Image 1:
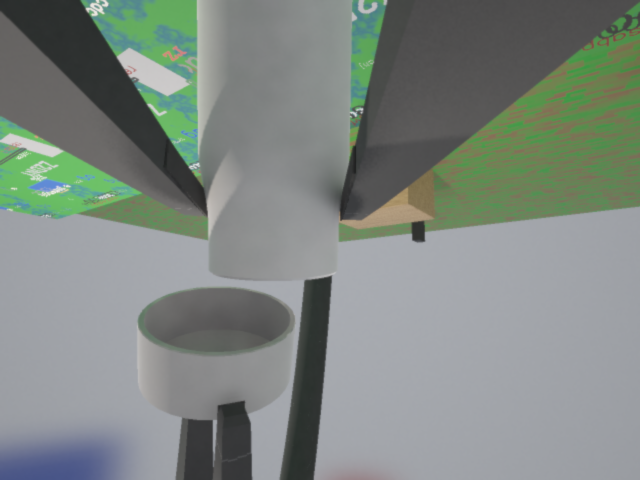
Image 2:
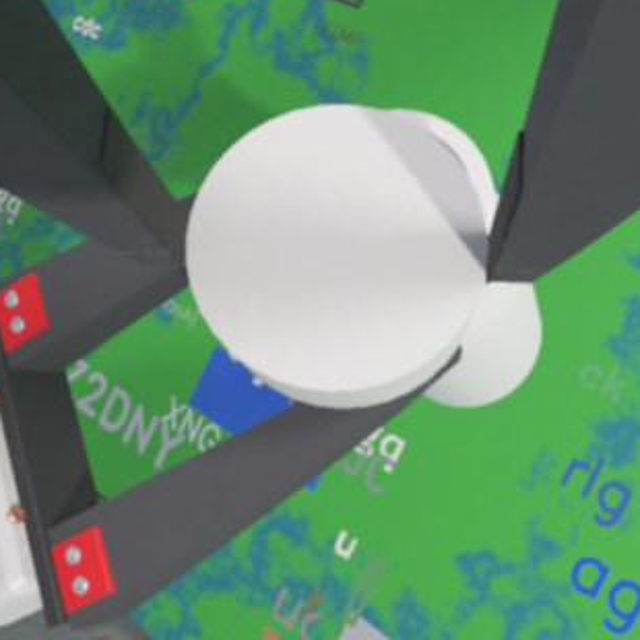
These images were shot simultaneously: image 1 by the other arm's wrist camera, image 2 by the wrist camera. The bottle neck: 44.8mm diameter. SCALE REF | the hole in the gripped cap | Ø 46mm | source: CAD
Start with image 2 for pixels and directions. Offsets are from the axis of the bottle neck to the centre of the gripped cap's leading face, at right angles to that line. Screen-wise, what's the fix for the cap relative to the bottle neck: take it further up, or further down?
Take it further up on the screen.
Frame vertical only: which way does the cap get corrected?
Toward the top
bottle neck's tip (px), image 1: [274, 270]
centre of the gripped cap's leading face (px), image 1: [220, 314]
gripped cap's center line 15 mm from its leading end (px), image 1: [218, 355]
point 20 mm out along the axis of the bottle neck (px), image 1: [274, 326]
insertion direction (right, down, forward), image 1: [0.01, -1.00, -0.07]
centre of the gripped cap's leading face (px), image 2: [346, 276]
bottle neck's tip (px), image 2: [386, 205]
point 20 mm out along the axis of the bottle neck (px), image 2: [361, 165]
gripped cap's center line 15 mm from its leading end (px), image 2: [340, 252]
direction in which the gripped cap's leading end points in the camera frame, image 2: [-0.03, 0.25, 0.97]
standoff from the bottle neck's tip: 13.0 mm
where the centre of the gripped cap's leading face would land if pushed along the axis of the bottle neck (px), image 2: [364, 295]
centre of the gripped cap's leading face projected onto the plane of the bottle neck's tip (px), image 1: [220, 275]
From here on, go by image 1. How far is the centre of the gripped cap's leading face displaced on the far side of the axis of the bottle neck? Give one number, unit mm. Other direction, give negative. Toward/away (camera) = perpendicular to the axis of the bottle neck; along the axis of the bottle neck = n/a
-8.3
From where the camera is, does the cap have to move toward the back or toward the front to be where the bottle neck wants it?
back
